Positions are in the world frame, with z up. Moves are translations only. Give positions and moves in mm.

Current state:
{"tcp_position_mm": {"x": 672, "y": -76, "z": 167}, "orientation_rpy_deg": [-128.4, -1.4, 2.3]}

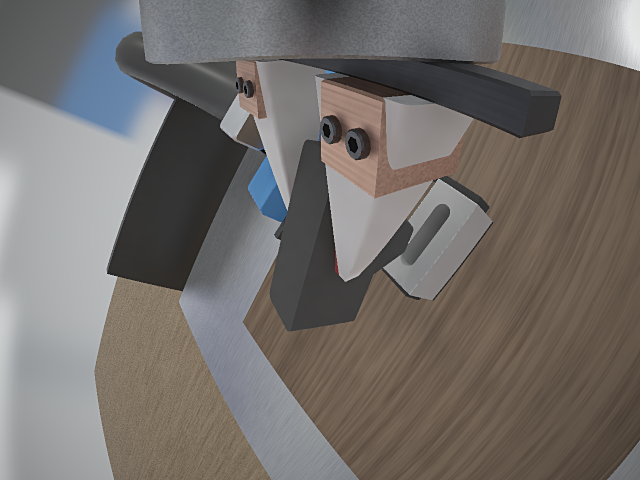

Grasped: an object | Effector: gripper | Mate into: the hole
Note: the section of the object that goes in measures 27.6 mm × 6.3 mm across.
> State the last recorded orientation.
[-128.4, -1.4, 2.3]

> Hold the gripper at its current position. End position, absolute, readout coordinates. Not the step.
{"x": 672, "y": -76, "z": 167}
